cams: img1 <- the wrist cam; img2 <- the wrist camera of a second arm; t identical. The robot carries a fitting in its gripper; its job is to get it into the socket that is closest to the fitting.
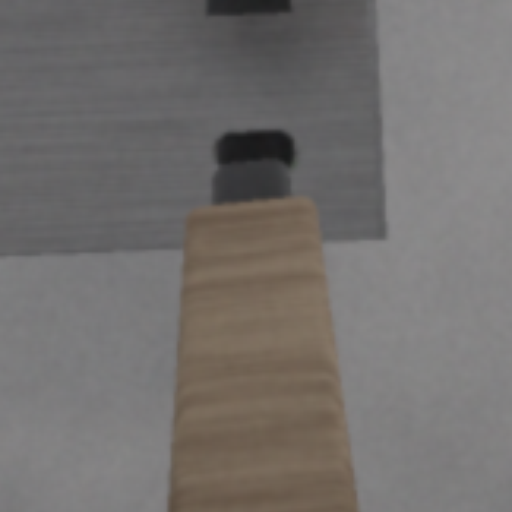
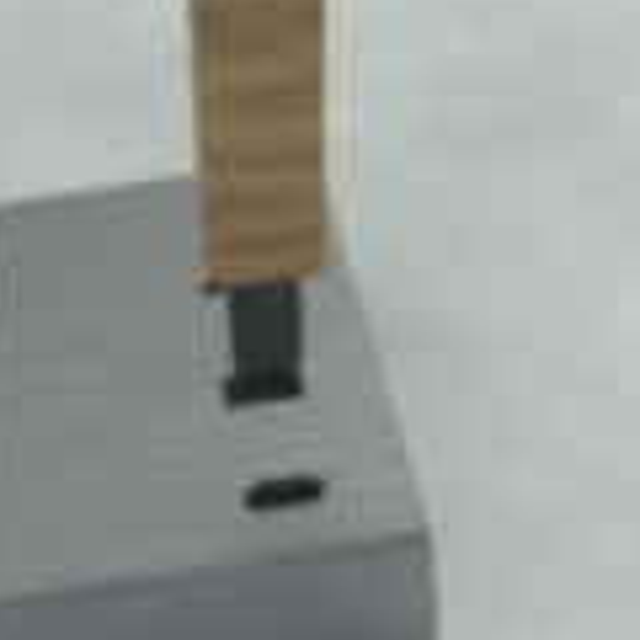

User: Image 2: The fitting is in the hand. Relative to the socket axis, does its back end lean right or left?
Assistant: right
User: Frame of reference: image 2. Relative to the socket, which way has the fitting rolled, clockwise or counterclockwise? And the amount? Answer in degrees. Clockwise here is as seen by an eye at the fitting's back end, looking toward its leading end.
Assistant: counterclockwise, 1.8 degrees
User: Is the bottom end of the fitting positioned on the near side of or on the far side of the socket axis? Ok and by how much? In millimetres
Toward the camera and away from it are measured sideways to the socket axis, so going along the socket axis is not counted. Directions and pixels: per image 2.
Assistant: far side, 4 mm
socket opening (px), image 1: (255, 155)
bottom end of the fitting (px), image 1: (251, 179)
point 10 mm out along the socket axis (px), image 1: (252, 212)
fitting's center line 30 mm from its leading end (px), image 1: (261, 432)
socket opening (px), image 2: (283, 490)
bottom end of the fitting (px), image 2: (267, 362)
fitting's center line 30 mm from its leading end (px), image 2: (256, 60)
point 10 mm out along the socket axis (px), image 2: (273, 406)
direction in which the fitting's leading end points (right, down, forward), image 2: [-0.07, 0.76, 0.65]
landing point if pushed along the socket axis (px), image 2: (279, 463)
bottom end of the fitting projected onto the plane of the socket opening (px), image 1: (254, 114)
